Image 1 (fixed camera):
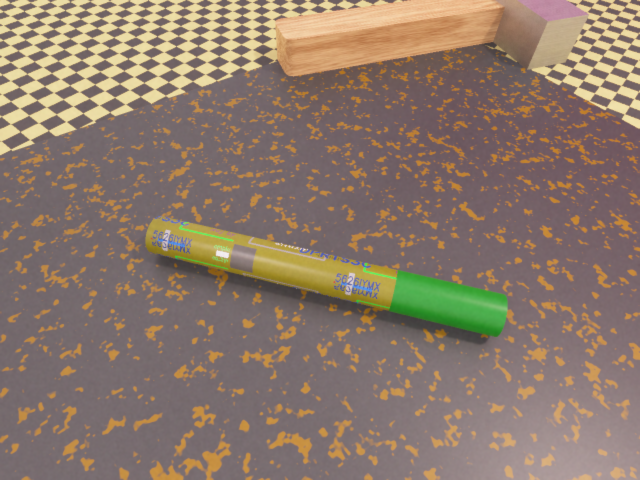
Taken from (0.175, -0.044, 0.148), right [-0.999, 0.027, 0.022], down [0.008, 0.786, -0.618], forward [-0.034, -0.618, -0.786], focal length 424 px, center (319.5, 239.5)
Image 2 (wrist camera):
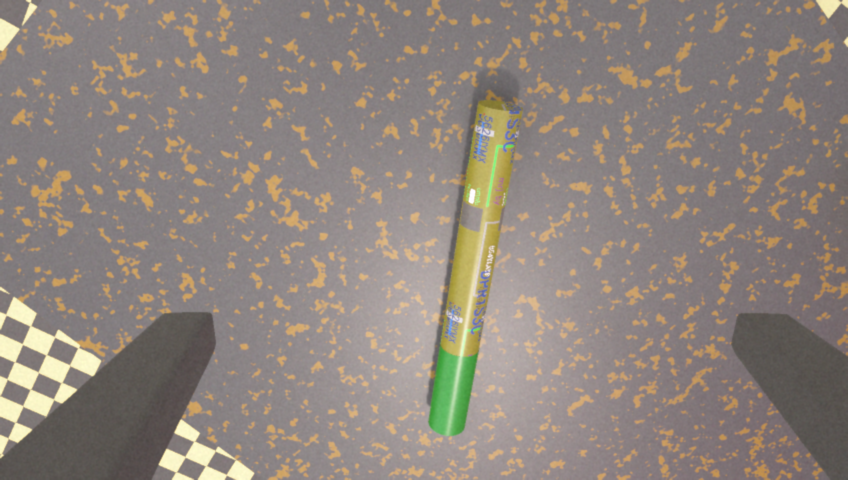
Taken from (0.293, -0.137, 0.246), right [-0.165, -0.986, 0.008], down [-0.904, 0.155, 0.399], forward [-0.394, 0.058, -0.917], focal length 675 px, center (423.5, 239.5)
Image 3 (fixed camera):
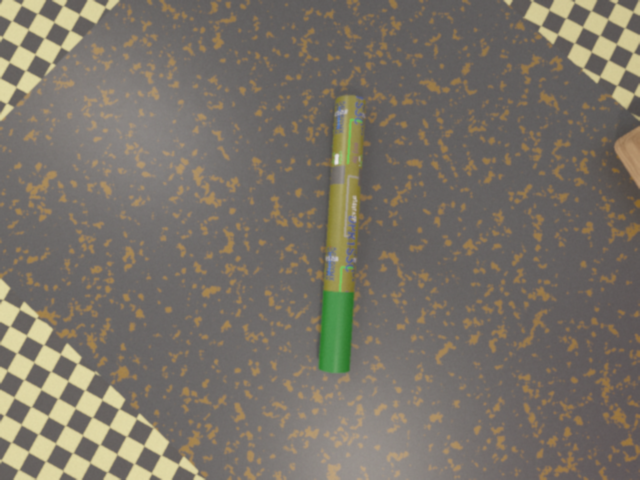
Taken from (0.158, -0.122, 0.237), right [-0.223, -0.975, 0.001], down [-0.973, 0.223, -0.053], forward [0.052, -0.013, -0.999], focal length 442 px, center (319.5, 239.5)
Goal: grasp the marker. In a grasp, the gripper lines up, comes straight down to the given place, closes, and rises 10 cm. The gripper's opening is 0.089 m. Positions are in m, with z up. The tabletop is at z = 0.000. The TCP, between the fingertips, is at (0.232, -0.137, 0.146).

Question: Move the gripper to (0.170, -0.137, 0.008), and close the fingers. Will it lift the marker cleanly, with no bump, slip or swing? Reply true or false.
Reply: true

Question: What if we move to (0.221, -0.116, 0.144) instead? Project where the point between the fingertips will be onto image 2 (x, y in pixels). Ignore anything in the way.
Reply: (372, 391)

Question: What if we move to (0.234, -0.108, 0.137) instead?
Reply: (318, 319)

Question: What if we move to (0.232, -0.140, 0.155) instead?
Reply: (498, 355)

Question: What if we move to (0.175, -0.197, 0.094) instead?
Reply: (708, 376)

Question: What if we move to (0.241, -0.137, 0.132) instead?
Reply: (464, 251)

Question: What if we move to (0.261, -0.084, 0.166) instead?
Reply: (61, 282)
